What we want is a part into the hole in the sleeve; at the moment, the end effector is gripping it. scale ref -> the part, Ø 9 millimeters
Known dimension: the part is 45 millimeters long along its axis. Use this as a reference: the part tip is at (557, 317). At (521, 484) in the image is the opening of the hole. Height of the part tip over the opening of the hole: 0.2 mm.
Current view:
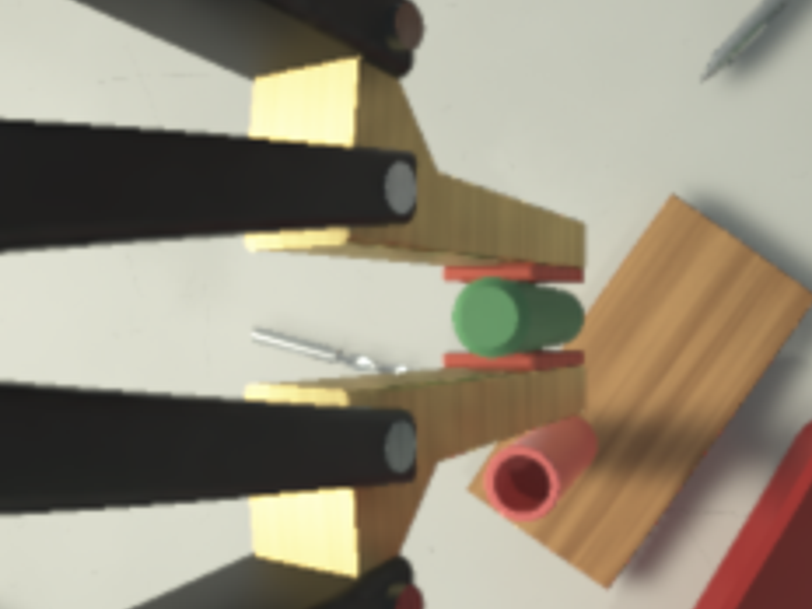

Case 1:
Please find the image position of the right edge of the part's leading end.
(578, 317)
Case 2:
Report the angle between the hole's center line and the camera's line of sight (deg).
16
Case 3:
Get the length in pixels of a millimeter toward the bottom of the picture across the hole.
6.1
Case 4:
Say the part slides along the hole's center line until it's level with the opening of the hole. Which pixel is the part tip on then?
(558, 317)
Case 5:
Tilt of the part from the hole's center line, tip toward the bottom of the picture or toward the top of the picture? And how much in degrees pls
0 degrees
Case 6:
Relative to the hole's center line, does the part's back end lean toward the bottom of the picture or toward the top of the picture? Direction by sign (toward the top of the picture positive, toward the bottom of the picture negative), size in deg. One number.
0
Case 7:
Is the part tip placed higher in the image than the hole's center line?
Yes
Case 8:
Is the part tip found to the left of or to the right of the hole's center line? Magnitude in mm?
6 mm right
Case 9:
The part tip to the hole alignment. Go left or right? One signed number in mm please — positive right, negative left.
-6
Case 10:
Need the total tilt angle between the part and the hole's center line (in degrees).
0
